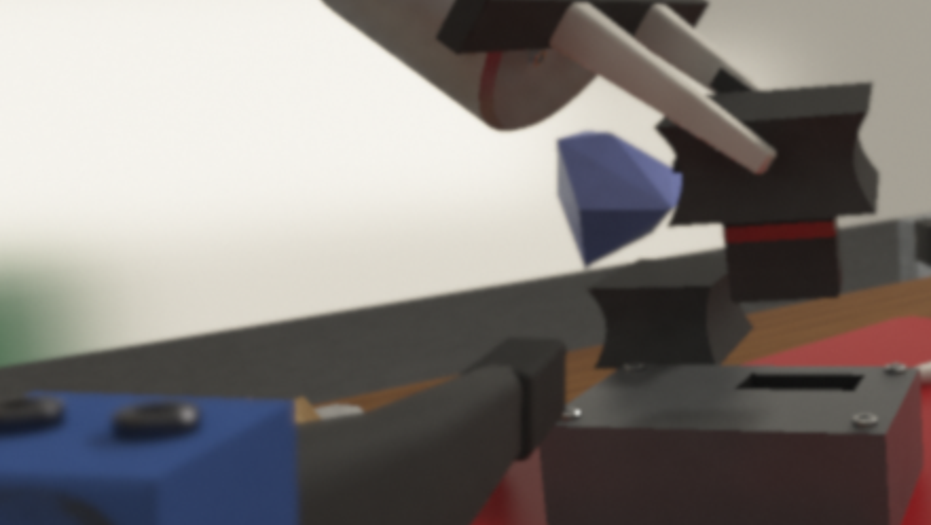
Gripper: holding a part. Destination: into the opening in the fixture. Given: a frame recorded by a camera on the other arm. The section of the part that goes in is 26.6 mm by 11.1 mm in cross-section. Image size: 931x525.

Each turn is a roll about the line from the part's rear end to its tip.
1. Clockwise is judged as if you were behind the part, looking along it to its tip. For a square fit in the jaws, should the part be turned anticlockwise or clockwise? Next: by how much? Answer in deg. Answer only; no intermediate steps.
8.2° clockwise
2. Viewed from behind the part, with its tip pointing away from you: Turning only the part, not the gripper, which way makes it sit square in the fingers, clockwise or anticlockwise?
clockwise
